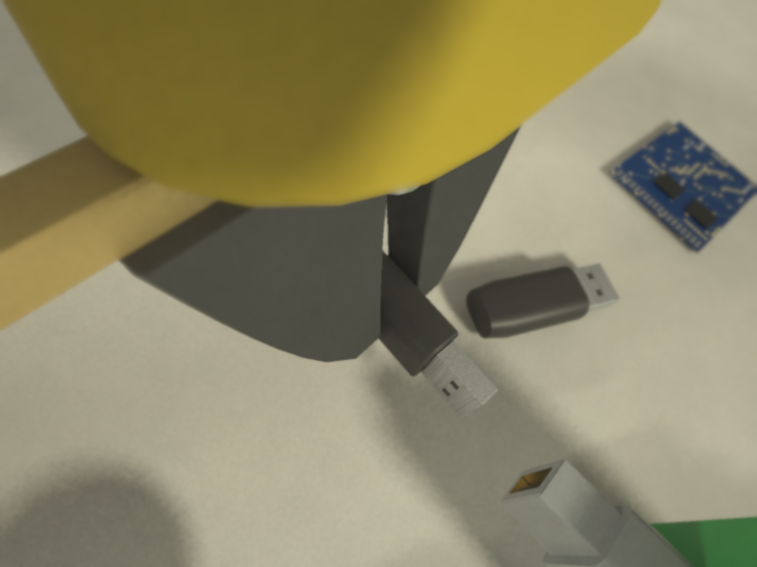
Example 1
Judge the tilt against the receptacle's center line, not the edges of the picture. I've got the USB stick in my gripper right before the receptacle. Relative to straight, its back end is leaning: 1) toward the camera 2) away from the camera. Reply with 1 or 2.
2
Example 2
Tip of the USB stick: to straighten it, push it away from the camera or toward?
Away
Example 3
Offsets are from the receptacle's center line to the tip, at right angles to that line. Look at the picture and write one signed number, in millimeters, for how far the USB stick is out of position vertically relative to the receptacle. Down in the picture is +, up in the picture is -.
-3.5 mm
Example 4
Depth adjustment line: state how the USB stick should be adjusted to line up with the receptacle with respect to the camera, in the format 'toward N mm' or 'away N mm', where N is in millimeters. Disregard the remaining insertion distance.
away 2.7 mm
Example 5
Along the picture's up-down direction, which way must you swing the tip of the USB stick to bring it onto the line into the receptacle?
Upward
